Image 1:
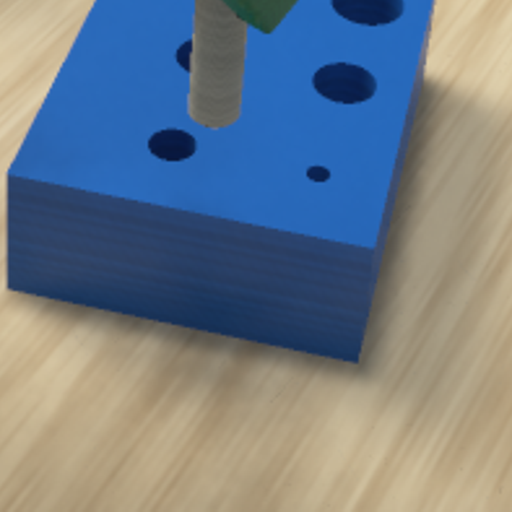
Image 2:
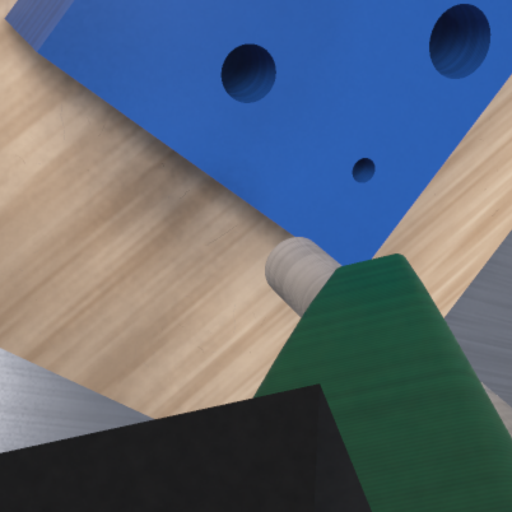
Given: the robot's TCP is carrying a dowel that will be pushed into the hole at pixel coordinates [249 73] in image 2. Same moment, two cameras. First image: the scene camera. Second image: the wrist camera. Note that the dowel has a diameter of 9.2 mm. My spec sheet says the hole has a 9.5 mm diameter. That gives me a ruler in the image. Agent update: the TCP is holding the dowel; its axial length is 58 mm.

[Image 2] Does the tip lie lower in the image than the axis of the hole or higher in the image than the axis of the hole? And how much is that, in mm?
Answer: 22.1 mm lower
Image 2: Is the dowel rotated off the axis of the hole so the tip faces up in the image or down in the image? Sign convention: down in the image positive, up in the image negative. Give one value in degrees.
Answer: 0
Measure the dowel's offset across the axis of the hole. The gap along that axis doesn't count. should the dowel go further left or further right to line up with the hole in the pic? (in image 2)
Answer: further right
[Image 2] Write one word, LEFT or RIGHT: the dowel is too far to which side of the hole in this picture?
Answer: LEFT
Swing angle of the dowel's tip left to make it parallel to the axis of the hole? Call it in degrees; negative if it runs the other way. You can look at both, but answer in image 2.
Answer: 0
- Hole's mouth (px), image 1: (172, 144)
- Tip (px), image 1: (213, 114)
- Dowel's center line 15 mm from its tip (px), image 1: (219, 47)
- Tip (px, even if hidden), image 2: (291, 263)
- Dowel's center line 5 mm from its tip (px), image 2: (305, 276)
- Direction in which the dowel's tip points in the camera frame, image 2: [-0.48, -0.41, 0.78]
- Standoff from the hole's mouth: 26.1 mm
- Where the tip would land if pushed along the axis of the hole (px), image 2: (229, 206)
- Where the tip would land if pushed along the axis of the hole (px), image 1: (205, 223)
